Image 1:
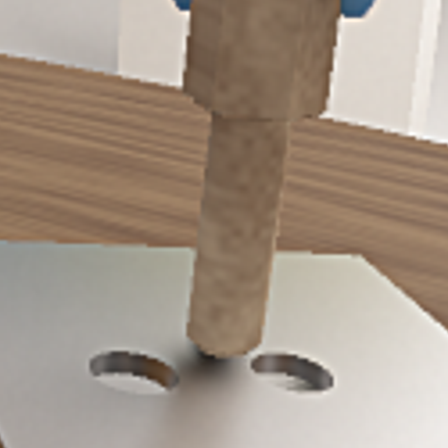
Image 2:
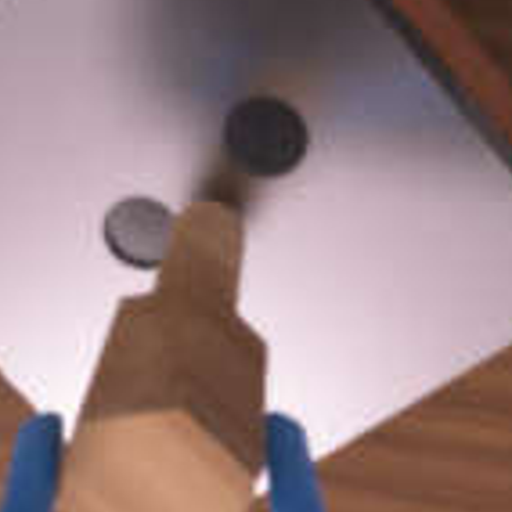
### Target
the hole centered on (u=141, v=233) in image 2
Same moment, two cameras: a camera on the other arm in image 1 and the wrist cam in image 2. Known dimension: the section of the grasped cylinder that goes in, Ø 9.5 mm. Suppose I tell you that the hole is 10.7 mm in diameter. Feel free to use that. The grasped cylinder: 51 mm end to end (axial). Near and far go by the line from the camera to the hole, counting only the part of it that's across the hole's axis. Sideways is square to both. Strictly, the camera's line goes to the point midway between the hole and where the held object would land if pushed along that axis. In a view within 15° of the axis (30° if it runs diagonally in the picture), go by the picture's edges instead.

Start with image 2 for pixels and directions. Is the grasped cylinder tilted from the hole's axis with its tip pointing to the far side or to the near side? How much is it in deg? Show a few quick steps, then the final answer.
Tip at [209, 232]
50 mm back along its center line: [155, 480]
If it were straight, that would be at [104, 485]
The difference has a component of 25.7 px to the near side
At about 10.12 px/mm, that's 25.7 / 10.12 = 2.5 mm
Its rear end leans asin(2.5 / 50) = 3° that way, so its tip points to the far side
Final answer: 3° to the far side

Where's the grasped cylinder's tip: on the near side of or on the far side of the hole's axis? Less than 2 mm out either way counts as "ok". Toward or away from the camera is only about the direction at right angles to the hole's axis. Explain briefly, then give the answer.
Image 2: tip at [209, 232], hole at [141, 233]
Image 1: tip at [222, 345], hole at [292, 372]
Let g be the gap along the axis, d the offset away from image 2's camera, and s the offset to the right in image 2
s ≈ 7.7 mm
In image 2 it looks -4.4 mm out along the axis: 0.46 g + 0.88 d - 0.06 s = -4.4
In image 1 it looks 1.1 mm out along the axis: 0.91 g + 0.34 d + 0.23 s = 1.1
Solving: g = 1.2 mm, d = -5.1 mm
Final answer: near side

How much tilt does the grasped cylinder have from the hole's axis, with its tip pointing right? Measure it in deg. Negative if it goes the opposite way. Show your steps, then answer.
Tip at [209, 232]
50 mm back along its center line: [155, 480]
If it were straight, that would be at [104, 485]
The difference has a component of 43.0 px right
At about 12.75 px/mm, that's 43.0 / 12.75 = 3.4 mm
Its rear end leans asin(3.4 / 50) = 4° that way, so its tip points left
Final answer: -4

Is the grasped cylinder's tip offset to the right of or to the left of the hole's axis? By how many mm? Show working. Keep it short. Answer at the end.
Tip at [209, 232], hole at [141, 233]
Gap along the axis ≈ 1.1 mm
Pushed straight in, it lands at [210, 228]
Its miss has a component of 59.4 px right
Scale that way ≈ 7.73 px/mm
Offset = 59.4 / 7.73 = 7.7 mm
Final answer: 7.7 mm right
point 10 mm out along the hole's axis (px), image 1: [310, 299]
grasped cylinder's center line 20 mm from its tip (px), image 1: [242, 192]
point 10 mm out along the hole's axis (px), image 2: [122, 266]
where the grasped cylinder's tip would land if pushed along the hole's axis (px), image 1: [221, 353]

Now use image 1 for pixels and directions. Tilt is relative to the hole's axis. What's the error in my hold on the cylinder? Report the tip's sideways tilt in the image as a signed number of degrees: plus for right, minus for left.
5°
